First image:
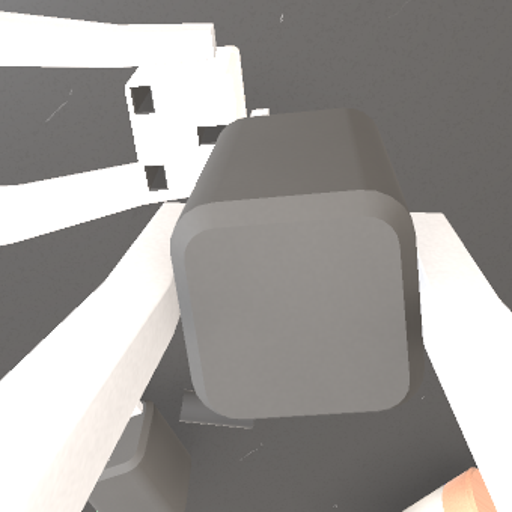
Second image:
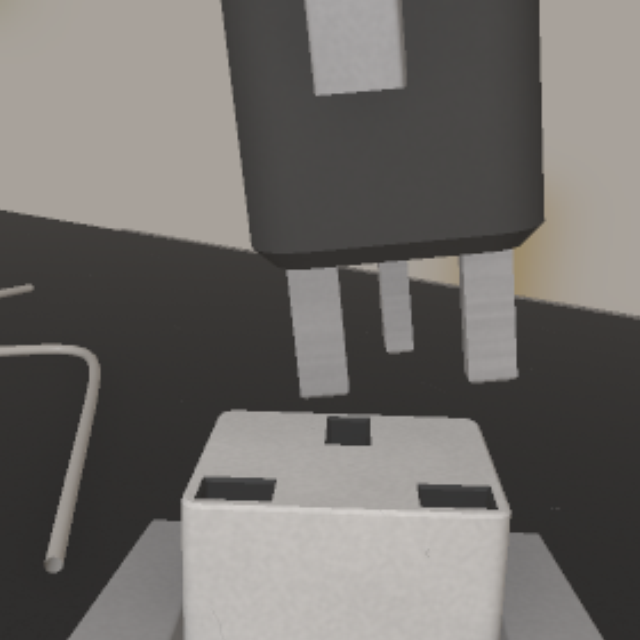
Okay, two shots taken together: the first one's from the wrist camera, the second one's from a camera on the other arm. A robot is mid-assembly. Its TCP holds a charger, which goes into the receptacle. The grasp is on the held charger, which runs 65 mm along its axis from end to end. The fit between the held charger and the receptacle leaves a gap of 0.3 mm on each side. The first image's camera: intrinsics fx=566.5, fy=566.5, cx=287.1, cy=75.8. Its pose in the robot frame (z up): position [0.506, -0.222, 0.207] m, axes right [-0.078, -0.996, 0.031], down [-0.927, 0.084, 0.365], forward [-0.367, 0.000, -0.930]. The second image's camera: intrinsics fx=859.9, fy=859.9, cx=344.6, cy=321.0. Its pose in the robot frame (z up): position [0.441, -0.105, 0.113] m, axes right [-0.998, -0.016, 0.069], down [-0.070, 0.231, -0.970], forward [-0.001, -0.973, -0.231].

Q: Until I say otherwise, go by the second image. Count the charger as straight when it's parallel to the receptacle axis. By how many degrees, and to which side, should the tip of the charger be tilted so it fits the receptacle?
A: 7° to the left

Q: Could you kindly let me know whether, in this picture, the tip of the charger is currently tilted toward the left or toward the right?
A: The tip is tilted toward the right.

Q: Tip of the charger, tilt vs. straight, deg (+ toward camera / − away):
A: -3°

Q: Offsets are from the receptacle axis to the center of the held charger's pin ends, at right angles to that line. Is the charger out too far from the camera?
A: Yes

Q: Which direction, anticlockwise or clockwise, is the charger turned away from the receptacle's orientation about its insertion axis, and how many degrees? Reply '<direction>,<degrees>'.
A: anticlockwise,2

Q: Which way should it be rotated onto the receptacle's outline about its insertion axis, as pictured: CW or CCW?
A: CW
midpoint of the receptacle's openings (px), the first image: [186, 137]
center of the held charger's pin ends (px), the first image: [304, 158]
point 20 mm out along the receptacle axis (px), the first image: [173, 176]
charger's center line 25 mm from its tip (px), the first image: [302, 200]
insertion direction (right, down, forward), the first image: [-0.02, -0.33, 0.94]
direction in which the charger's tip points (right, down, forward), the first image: [0.04, -0.22, 0.98]
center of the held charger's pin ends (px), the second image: [402, 361]
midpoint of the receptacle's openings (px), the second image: [347, 455]
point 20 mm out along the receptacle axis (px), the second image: [353, 277]
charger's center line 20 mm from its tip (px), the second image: [391, 223]
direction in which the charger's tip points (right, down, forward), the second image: [0.09, 0.95, 0.28]
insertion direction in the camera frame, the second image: [-0.03, 0.97, 0.24]
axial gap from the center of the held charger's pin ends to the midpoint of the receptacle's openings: 2.3 mm
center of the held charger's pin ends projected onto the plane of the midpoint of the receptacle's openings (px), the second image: [401, 376]
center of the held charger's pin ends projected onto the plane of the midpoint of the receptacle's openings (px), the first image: [303, 154]

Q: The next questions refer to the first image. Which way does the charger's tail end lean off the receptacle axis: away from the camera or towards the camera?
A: towards

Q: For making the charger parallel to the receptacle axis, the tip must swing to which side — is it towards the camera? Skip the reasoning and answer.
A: yes

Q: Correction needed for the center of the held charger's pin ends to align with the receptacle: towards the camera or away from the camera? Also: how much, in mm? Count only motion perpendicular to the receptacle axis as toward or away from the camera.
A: 1.1 mm towards

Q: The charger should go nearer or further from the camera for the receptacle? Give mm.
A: Nearer, 1.1 mm.
